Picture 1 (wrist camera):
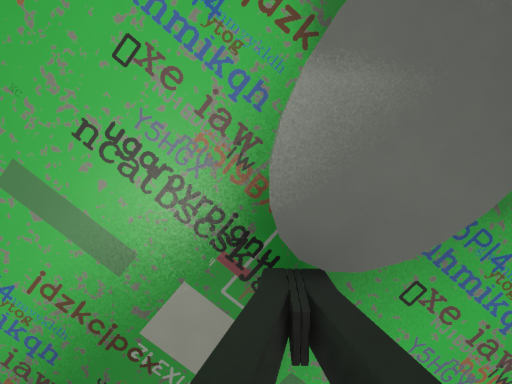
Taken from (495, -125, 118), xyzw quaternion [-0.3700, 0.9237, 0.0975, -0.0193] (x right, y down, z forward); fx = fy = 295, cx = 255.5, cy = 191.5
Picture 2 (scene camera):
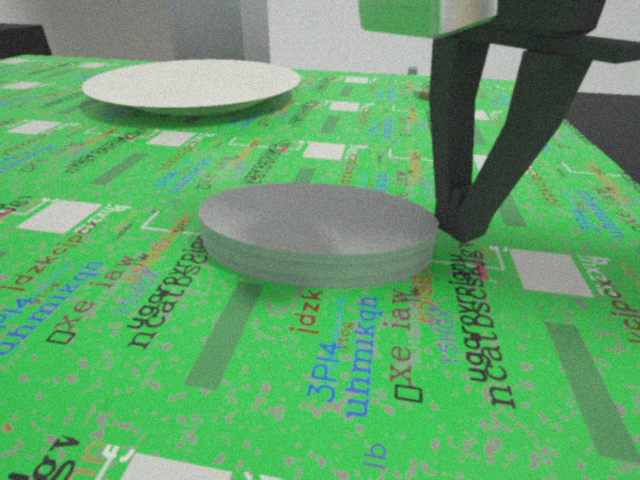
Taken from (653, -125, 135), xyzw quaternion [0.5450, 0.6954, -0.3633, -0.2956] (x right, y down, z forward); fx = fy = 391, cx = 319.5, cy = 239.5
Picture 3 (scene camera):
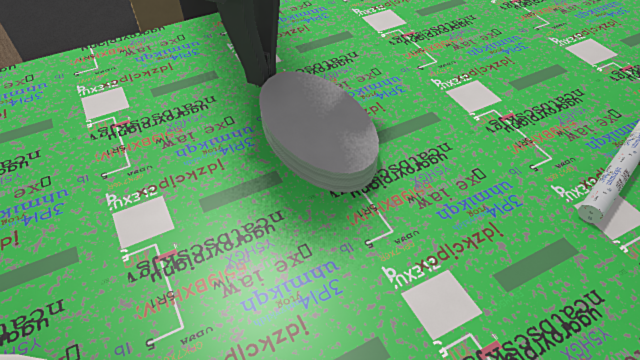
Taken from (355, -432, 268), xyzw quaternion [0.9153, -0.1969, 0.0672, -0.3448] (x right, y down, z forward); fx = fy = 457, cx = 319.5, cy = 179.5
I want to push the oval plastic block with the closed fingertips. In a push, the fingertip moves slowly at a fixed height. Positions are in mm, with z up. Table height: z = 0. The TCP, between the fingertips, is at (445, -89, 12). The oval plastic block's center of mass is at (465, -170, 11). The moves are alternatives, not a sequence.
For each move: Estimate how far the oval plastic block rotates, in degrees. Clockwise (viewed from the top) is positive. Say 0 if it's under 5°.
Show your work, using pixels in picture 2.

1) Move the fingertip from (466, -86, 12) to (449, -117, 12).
Center of mass: (316, 229)
Path: (466, 250) to (410, 226)
Looking along the push, its line passes 40 mm right of the center of mass.
Pushing on the right turns it counterclockwise.
Answer: -14

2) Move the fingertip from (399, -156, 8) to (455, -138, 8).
Center of mass: (316, 229)
Path: (357, 188) to (373, 232)
Looking along the push, its line passes 34 mm left of the center of mass.
Pushing on the left turns it clockwise.
Answer: 32

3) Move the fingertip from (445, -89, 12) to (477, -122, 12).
Center of mass: (316, 229)
Path: (458, 229) to (398, 251)
Looking along the push, its line passes 43 mm left of the center of mass.
Pushing on the left turns it clockwise.
Answer: 16

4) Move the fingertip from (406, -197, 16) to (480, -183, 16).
Center of mass: (316, 229)
Path: (299, 174) to (287, 232)
Looking along the push, its line passes 15 mm right of the center of mass.
Pushing on the right turns it counterclockwise.
Answer: -38

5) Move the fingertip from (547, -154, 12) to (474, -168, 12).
Center of mass: (316, 229)
Path: (306, 337) to (316, 236)
The line of the push goes through the center of mass.
That leaves almost no lever to turn it.
Answer: 0

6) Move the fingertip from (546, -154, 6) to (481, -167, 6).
Center of mass: (316, 229)
Path: (308, 346) to (314, 253)
The line of the push goes through the center of mass.
That leaves almost no lever to turn it.
Answer: 0

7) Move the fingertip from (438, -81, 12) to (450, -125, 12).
Center of mass: (316, 229)
Path: (470, 225) to (396, 225)
Looking along the push, its line passes 2 mm right of the center of mass.
That leaves almost no lever to turn it.
Answer: 0
